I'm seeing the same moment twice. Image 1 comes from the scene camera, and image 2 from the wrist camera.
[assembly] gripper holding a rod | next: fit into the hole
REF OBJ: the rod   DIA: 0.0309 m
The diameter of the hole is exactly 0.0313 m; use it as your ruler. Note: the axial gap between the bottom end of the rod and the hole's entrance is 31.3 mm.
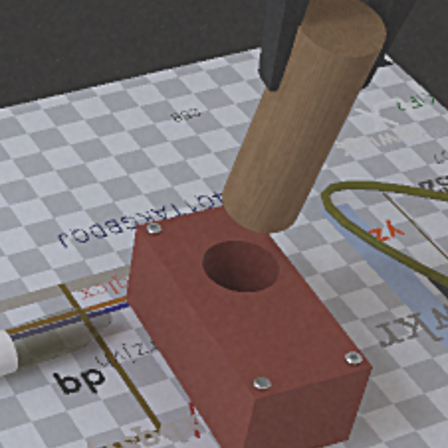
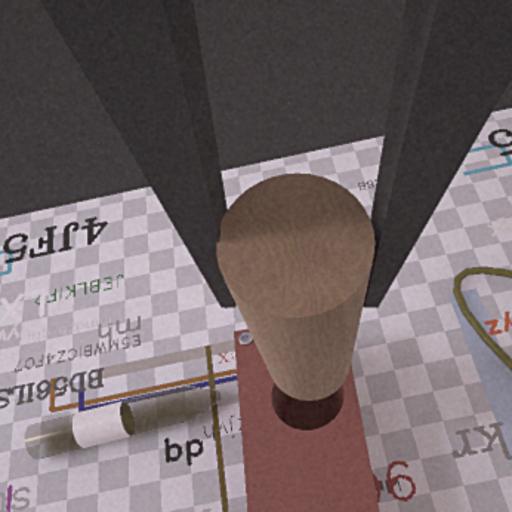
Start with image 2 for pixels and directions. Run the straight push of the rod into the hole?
No. Tilt the rod's upper end 11° away from the camera, pivoting on its bottom. Move the rod 0.004 m left and 0.001 m towards the camera. Then slide it straight in.
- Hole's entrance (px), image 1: (240, 266)
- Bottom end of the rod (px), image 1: (260, 202)
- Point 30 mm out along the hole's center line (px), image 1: (253, 209)
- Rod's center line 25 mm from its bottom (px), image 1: (279, 160)
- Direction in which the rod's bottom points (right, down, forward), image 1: [-0.14, 0.56, 0.81]
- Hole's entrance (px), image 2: (307, 394)
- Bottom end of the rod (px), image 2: (309, 359)
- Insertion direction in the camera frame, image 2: [0.11, 0.45, 0.89]
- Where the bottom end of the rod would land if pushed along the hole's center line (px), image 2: (315, 390)
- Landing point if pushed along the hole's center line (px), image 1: (247, 261)
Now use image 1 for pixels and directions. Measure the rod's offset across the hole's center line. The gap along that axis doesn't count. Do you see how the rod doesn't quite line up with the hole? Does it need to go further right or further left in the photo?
It needs to go further left.
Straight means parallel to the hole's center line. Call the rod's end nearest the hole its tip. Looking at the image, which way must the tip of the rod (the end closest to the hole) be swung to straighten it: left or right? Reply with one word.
right
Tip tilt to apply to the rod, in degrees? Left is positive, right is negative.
-8°
